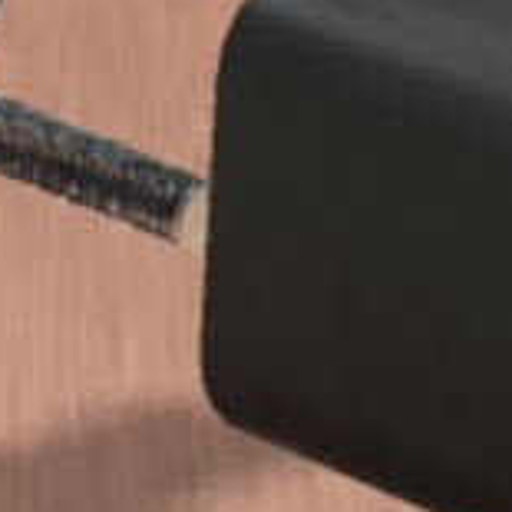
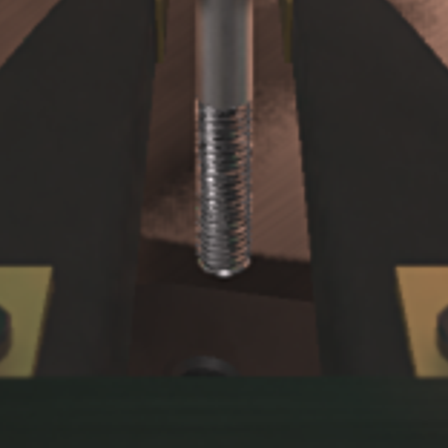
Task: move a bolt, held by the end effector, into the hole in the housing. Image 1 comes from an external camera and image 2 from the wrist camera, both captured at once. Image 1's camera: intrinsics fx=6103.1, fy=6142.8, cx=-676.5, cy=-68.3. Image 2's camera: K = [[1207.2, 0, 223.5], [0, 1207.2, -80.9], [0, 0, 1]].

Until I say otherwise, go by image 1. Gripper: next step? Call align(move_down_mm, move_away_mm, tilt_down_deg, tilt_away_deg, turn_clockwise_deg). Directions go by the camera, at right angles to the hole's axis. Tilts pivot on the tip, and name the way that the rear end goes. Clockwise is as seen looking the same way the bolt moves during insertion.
align(-8.7, -3.8, 1, 12, 0)
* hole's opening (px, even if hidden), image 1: (304, 163)
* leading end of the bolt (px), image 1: (201, 216)
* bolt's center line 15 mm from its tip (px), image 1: (85, 169)
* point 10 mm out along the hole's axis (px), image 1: (235, 137)
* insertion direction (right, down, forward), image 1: [0.57, 0.23, -0.78]
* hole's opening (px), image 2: (209, 381)
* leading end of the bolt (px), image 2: (224, 259)
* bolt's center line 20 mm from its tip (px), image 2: (224, 144)
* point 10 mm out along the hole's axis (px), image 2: (222, 322)
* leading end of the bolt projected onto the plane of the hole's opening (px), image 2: (206, 339)
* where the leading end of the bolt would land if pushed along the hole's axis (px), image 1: (297, 254)
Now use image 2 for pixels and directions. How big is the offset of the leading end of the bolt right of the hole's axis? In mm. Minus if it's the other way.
-1.7
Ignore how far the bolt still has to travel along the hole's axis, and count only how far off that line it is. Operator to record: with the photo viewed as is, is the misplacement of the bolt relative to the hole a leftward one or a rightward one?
Leftward
